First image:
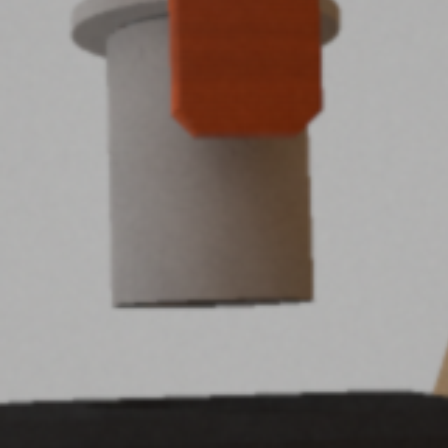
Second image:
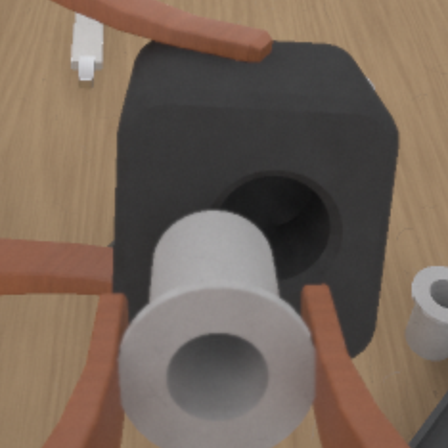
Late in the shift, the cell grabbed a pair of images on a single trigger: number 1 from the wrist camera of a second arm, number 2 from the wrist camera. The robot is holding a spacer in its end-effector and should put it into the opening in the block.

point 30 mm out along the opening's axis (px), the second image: (291, 332)
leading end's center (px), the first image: (213, 303)

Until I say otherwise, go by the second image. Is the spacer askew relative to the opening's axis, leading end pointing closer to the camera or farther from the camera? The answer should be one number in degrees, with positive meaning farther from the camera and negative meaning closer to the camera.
0

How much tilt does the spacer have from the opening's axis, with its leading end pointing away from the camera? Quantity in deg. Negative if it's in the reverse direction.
0
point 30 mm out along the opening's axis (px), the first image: (194, 131)
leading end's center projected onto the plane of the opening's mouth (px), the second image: (211, 236)

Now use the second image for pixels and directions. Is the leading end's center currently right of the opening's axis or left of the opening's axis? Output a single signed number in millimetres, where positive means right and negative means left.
-11.2

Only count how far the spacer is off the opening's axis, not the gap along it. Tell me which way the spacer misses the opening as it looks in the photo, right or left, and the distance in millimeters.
Left, 11.2 millimeters
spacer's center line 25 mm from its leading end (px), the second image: (216, 356)
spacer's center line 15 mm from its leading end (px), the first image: (209, 156)
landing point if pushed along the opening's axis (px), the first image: (215, 406)
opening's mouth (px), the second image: (273, 234)
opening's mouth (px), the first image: (201, 402)
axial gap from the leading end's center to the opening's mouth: 10.3 mm
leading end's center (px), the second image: (213, 265)
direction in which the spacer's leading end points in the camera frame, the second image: [-0.02, -0.26, 0.96]

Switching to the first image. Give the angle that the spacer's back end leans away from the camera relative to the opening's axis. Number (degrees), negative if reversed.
0
